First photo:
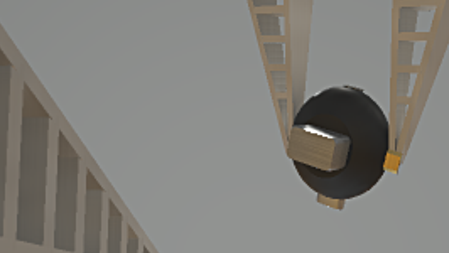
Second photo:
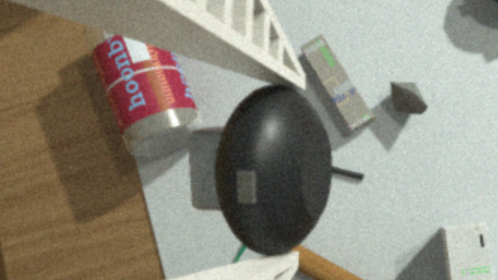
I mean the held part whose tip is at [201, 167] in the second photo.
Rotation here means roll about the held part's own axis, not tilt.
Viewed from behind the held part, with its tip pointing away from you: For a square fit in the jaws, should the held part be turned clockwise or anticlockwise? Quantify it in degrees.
11.0° clockwise
